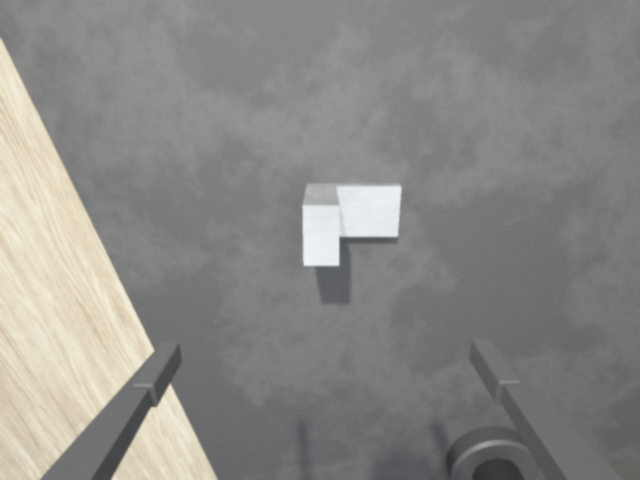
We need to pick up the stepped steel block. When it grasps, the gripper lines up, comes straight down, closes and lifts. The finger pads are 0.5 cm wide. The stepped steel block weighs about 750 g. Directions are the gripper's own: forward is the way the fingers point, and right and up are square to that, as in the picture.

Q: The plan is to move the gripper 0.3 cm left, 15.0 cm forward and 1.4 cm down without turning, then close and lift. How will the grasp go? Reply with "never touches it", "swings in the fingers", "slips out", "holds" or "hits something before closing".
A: holds
